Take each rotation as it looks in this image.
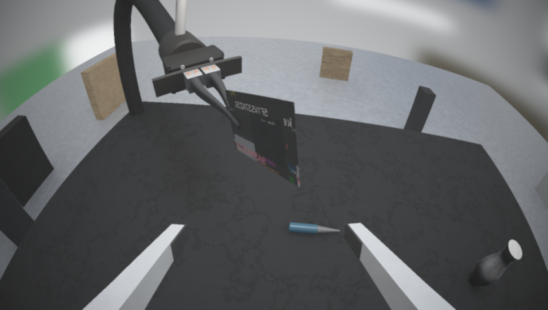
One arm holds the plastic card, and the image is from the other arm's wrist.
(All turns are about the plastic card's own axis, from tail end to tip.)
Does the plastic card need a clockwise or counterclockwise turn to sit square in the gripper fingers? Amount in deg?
Counterclockwise, 2°
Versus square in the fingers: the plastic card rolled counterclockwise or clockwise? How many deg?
Clockwise, 2°
